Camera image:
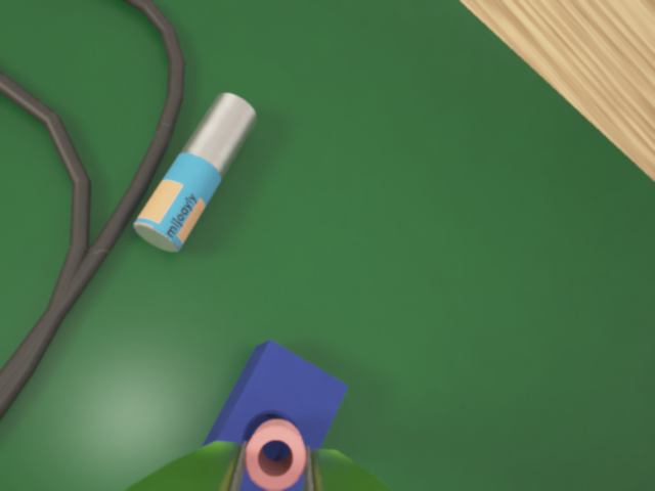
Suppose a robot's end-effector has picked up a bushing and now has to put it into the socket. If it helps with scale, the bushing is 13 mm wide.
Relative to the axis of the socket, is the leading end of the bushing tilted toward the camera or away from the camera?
Away
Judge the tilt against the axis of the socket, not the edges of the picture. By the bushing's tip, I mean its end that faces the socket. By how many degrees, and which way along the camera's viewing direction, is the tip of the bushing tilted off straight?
17° away from the camera
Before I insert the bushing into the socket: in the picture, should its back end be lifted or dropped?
Lifted
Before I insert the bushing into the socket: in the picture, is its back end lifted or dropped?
Dropped
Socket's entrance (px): (271, 441)
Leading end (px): (276, 445)
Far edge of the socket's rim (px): (296, 443)
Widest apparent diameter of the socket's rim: 57 px
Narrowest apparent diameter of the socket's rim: 51 px
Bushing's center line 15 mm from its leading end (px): (276, 452)
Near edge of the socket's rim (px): (245, 439)
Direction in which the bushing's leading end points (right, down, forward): [-0.07, 0.23, 0.97]
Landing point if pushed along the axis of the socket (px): (271, 445)
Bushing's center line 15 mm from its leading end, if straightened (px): (296, 447)
